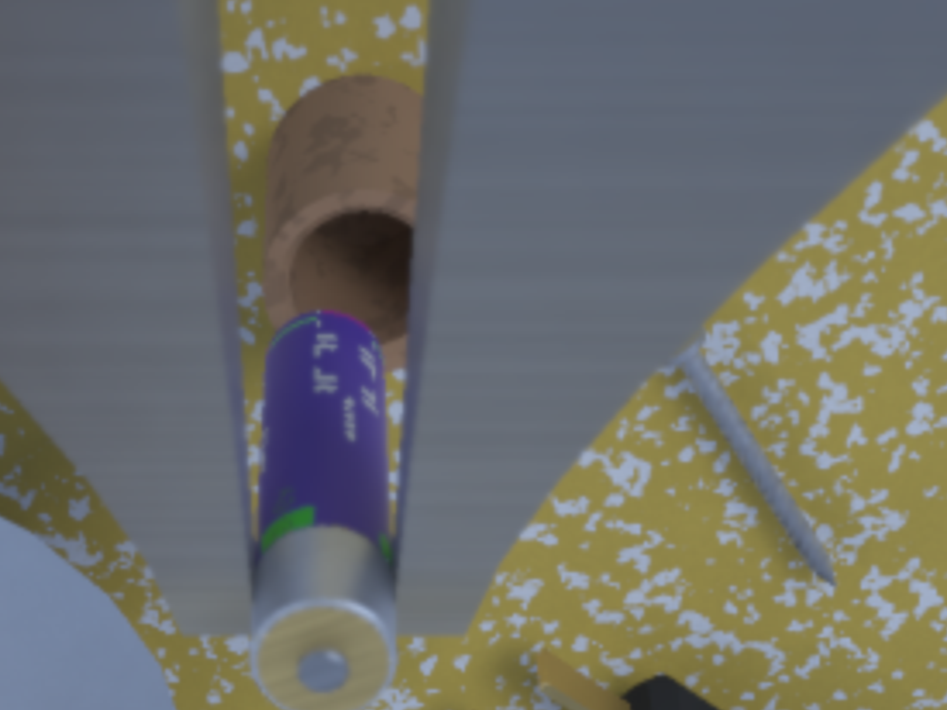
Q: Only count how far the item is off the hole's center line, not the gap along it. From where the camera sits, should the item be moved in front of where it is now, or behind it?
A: in front
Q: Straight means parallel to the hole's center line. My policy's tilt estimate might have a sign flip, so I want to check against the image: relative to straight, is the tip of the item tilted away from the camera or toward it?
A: The tip is tilted away from the camera.
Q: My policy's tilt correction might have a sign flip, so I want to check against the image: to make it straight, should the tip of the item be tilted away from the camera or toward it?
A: The tip should be tilted toward the camera.
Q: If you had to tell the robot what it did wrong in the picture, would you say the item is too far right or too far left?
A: I'd say it's too far left.
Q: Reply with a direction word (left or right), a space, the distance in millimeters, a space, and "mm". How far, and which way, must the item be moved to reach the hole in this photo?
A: right 3.6 mm
